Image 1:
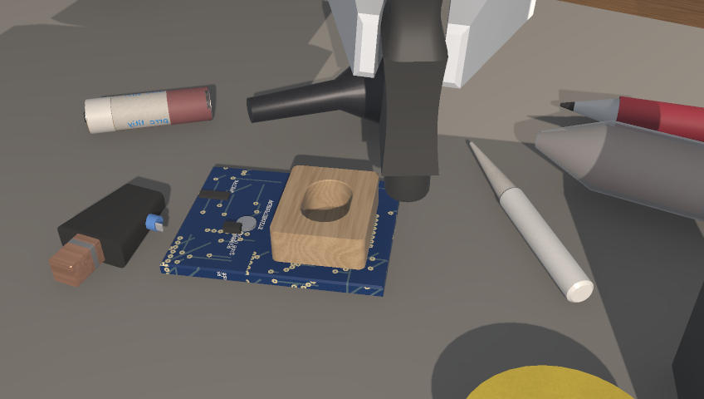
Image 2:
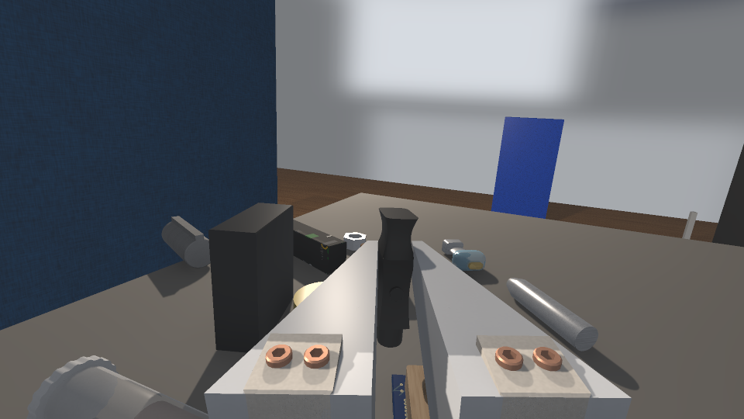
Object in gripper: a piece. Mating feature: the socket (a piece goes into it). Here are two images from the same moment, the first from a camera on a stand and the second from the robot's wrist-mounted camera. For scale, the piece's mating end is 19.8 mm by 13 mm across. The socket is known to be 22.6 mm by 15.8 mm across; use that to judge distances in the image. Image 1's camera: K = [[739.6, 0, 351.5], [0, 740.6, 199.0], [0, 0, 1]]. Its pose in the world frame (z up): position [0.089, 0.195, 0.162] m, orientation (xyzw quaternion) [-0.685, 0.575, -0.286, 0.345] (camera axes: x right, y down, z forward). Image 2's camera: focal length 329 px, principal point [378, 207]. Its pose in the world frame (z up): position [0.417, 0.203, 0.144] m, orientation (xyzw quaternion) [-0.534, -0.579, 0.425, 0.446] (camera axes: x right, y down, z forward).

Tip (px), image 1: [406, 181]
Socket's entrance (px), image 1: [326, 200]
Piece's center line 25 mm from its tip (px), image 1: [409, 108]
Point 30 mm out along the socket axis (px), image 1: [324, 120]
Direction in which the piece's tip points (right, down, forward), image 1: [0.01, 0.76, 0.65]
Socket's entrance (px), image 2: [438, 392]
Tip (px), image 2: [388, 336]
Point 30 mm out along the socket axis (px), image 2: [445, 340]
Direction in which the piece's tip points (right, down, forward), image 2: [-0.06, 0.98, 0.18]
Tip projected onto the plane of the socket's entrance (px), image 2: [385, 369]
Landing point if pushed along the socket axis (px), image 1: [403, 234]
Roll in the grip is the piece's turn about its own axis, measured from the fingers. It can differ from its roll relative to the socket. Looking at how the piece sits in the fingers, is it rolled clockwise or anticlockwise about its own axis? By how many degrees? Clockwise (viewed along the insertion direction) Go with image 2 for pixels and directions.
Anticlockwise, 9°
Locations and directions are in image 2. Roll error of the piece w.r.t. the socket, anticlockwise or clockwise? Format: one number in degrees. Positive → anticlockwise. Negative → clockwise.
9
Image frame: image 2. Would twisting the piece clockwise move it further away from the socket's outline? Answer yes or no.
No
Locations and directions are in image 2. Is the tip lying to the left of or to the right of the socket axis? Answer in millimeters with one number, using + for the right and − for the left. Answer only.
-28.5
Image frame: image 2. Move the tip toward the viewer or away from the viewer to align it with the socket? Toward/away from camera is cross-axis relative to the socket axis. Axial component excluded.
Toward
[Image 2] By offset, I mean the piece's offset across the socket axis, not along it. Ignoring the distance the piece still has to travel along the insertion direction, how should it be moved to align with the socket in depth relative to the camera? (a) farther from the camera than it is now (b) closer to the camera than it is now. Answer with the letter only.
b
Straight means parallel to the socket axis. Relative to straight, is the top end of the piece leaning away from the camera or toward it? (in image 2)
It leans 3 degrees away from the camera.
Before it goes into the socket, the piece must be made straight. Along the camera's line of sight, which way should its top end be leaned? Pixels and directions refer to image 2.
Toward the camera
